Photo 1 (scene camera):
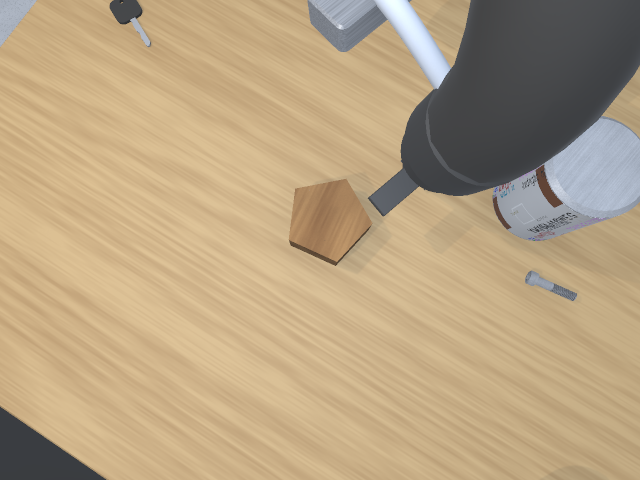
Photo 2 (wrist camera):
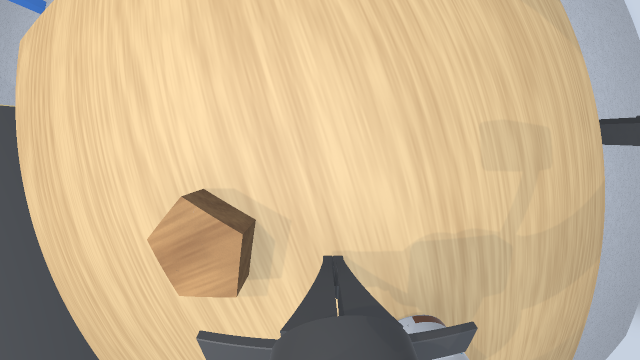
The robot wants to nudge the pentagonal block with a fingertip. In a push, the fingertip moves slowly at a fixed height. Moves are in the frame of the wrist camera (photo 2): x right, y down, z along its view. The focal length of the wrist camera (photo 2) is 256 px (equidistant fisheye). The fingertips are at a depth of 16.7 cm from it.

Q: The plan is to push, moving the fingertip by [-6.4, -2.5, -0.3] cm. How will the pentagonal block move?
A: It slides, and turns counterclockwise by about 15° (seen from above).
